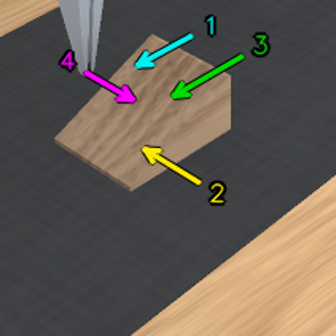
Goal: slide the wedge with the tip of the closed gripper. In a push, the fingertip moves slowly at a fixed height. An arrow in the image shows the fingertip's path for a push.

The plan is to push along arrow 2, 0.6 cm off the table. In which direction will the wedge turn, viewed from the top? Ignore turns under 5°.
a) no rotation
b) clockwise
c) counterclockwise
b
